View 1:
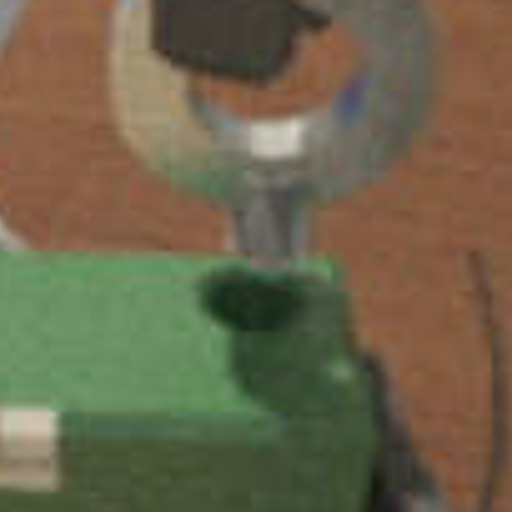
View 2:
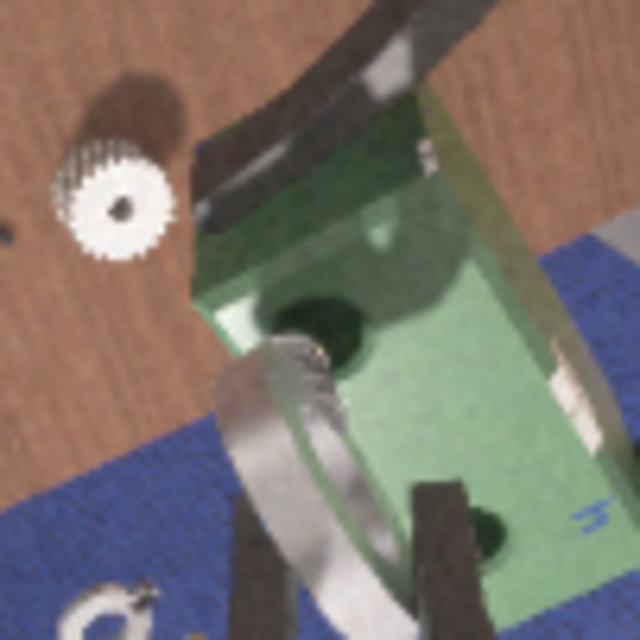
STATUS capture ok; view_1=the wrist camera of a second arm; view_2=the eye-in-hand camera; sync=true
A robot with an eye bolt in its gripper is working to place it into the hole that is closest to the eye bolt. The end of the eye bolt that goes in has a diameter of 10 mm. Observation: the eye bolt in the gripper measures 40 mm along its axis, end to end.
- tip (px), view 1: (270, 244)
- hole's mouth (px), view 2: (319, 341)
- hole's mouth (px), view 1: (252, 296)
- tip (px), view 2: (283, 367)
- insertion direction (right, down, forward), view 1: [0.07, 0.84, 0.53]
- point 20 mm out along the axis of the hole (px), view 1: (262, 139)
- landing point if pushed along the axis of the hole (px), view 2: (281, 344)
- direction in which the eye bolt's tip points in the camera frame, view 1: [0.14, 0.77, 0.63]
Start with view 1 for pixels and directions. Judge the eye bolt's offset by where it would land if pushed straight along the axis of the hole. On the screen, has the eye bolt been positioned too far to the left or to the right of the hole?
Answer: It has been positioned too far to the right.
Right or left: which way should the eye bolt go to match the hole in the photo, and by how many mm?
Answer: Left, 2 mm
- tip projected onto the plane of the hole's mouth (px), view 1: (267, 277)
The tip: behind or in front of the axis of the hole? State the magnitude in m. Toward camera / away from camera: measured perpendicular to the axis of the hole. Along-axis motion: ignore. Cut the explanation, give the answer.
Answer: behind, 0.004 m
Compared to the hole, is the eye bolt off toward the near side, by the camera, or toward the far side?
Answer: Toward the far side, 4 mm.
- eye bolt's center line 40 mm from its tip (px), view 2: (360, 609)
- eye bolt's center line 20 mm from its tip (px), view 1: (273, 95)
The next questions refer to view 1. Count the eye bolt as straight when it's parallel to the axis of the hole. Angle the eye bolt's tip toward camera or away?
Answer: toward
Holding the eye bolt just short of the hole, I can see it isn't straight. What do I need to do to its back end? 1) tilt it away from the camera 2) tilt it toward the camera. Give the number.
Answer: 1
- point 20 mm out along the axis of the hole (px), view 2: (331, 450)
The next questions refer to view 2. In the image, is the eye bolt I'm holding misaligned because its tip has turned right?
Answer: No
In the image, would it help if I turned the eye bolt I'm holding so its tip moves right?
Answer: Yes
